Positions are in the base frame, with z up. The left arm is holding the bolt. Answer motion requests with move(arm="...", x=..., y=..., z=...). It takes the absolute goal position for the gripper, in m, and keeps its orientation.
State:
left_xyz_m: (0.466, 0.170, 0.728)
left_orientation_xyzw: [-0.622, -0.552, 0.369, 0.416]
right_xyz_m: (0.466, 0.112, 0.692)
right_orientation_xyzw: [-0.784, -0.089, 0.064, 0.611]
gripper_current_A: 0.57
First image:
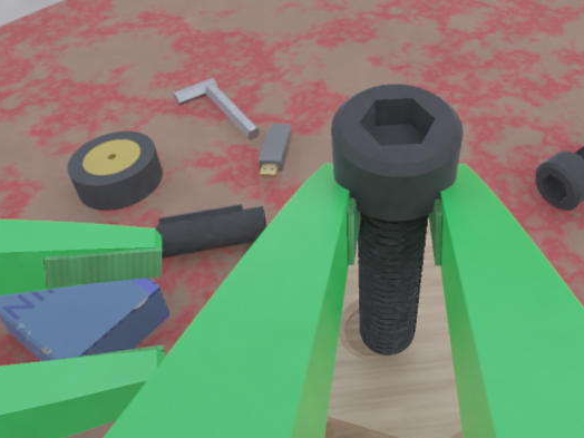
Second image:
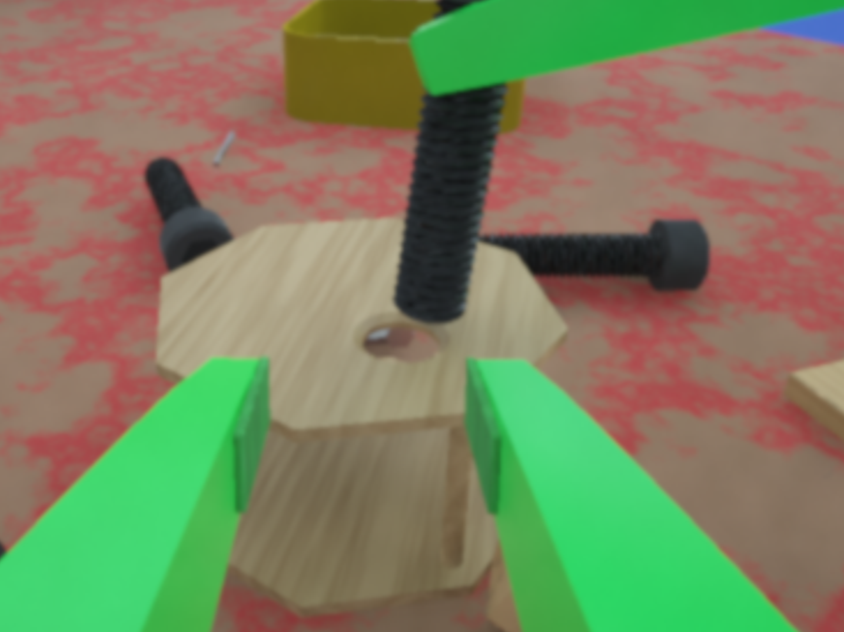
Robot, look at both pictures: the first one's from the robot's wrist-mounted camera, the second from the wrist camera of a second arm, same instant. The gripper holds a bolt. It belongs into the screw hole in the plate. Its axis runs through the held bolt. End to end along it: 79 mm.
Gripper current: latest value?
0.57 A

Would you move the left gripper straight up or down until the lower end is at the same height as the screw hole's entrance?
move(arm="left", x=0.466, y=0.170, z=0.722)

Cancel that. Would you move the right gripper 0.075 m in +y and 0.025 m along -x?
move(arm="right", x=0.441, y=0.187, z=0.692)
